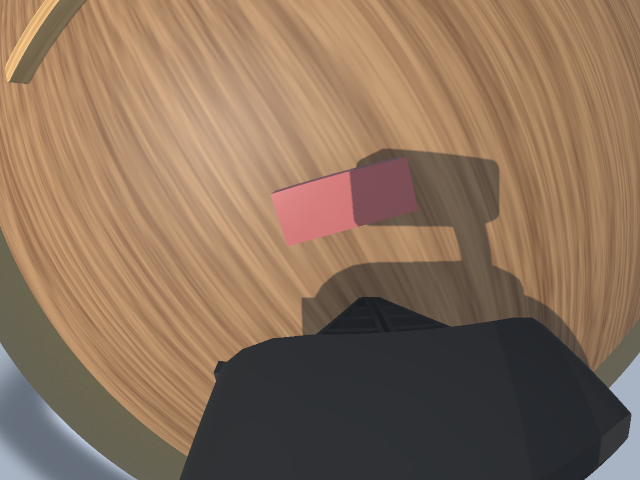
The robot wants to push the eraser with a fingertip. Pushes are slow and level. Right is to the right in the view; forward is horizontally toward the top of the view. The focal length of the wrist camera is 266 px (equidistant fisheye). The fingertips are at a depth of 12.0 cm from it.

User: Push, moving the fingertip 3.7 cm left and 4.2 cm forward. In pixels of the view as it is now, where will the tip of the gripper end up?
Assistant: [285, 213]

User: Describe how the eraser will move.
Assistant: It slides, and turns clockwise by about 30° (seen from above).

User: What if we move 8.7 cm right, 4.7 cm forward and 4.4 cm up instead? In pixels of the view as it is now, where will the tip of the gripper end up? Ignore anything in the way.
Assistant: [595, 233]

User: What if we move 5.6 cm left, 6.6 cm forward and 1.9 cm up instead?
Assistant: [220, 155]
